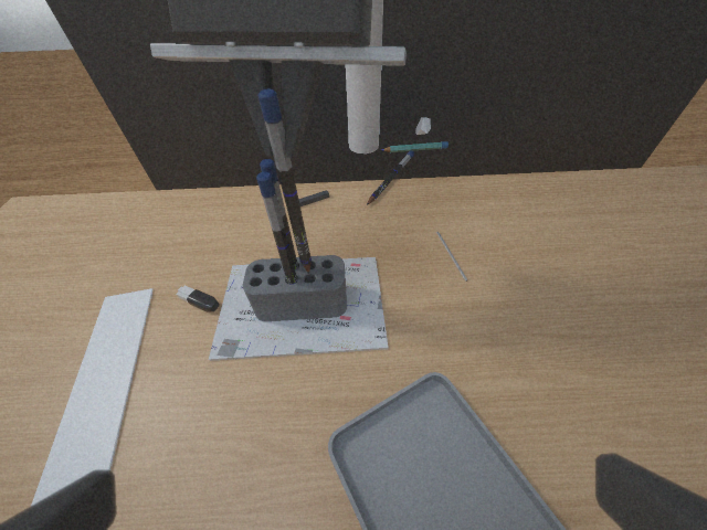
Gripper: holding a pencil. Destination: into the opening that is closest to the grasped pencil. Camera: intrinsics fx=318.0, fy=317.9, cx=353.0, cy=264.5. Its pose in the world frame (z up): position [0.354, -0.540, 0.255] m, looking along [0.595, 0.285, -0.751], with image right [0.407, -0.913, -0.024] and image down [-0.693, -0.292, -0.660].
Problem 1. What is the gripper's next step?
It's lined up and straight, so guide it straight in.
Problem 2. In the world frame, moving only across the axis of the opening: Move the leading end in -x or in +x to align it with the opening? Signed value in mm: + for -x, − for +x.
0.0
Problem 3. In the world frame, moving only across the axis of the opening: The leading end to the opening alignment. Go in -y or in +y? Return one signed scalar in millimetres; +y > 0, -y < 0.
0.0
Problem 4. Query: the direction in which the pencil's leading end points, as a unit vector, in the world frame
[0.01, -0.01, -1.00]
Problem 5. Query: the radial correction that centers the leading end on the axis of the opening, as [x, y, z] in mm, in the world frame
[0.0, 0.0, 0.0]
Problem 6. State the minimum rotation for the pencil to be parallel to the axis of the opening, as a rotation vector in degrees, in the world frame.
[1, 1, 0]
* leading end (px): (308, 273)
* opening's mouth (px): (309, 278)
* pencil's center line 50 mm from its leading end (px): (298, 229)
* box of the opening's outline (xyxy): [303, 273, 315, 282]
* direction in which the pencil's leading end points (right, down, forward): [0.04, 0.65, 0.76]
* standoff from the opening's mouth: 6.4 mm
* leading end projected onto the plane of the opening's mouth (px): (309, 278)
